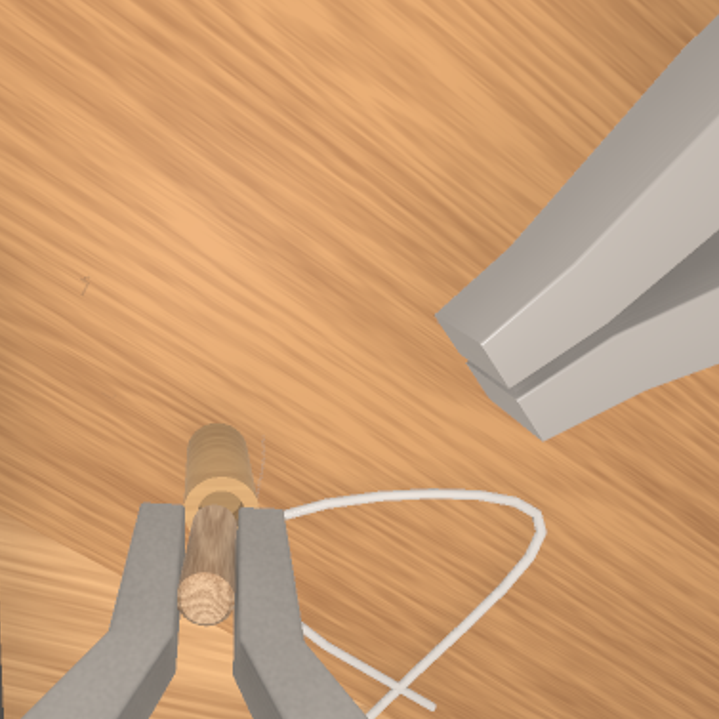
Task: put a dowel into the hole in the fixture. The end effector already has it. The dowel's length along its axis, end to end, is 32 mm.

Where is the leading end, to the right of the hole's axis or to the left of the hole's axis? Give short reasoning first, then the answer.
Leading end at [214, 524], hole at [221, 511]
Gap along the axis ≈ 5.8 mm
Pushed straight in, it lands at [213, 511]
Its miss has a component of 7.4 px left
Scale that way ≈ 5.06 px/mm
Offset = 7.4 / 5.06 = 1.5 mm
Answer: Left
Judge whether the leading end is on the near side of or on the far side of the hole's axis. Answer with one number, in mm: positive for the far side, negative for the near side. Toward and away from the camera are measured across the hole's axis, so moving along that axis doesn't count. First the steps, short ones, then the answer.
Leading end at [214, 524], hole at [221, 511]
Gap along the axis ≈ 5.8 mm
Pushed straight in, it lands at [213, 511]
Its miss has a component of 1.0 px to the near side
Scale that way ≈ 4.57 px/mm
Offset = 1.0 / 4.57 = 0.2 mm
Answer: -0.2
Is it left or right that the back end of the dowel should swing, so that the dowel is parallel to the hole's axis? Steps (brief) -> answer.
Leading end at [214, 524]
30 mm back along its center line: [205, 595]
If it were straight, that would be at [218, 617]
The difference has a component of 11.3 px left
At about 6.94 px/mm, that's 11.3 / 6.94 = 1.6 mm
Its back end leans asin(1.6 / 30) = 3° that way, so its leading end points right
Answer: Right
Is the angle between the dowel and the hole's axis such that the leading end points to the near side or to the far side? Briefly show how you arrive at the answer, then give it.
If it were straight, the dowel would be seen about 27° from end-on
It's seen about 20° from end-on
Its back end leans 27 - 20 = 7° to the near side, so its leading end points to the far side
Answer: Far side
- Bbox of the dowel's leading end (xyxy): [196, 507, 232, 541]
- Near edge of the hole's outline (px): [220, 490]
